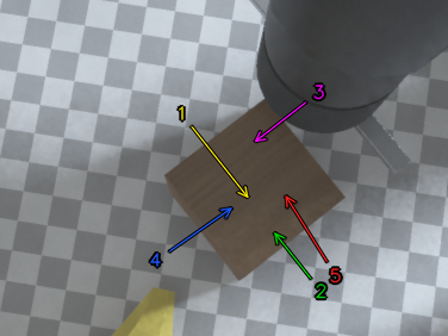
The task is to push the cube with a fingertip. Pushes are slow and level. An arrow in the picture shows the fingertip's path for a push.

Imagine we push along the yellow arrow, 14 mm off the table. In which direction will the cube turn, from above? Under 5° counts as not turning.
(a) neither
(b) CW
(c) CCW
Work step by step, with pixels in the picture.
The push goes from (191, 126) to (247, 196).
In the picture, it goes mostly down.
The center of mass is at (251, 194). Projected to the push's height, it's at (249, 198).
The push's line passes through the center of mass.
Pushing down, through the center of mass, slides it with almost no turn.
Answer: a
